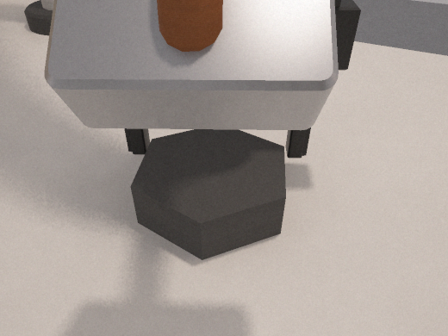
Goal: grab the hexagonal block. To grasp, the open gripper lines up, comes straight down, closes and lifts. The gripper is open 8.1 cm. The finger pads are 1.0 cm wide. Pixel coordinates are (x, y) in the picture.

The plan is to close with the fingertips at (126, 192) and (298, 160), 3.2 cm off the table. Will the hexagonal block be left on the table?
Yes.
